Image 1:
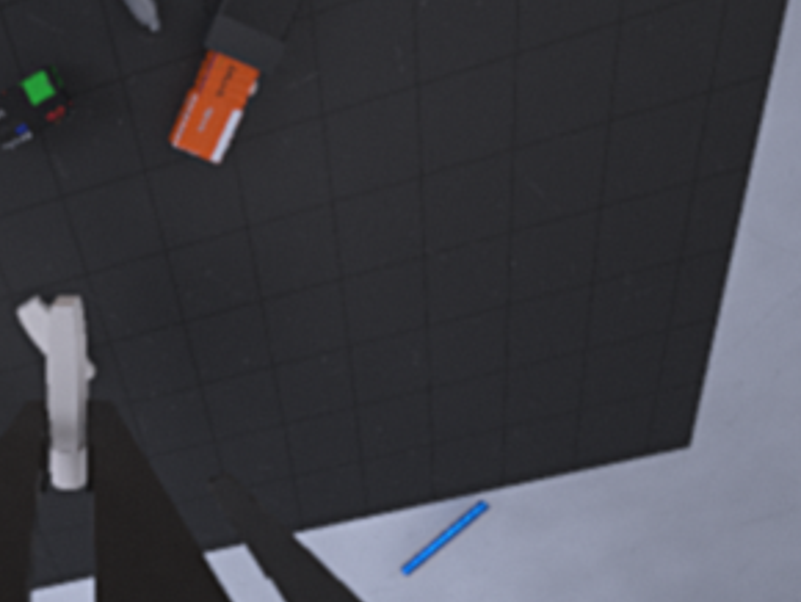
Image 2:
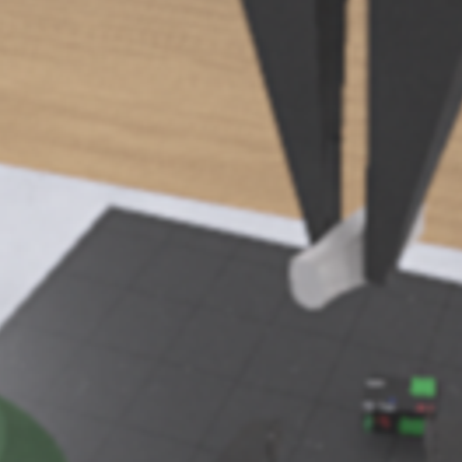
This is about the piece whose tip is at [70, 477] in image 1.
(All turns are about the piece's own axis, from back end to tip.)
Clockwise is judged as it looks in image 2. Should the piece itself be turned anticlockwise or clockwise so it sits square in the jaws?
Clockwise
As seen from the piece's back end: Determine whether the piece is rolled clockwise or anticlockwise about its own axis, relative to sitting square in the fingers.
Clockwise
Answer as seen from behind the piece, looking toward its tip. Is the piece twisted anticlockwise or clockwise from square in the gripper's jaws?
Clockwise
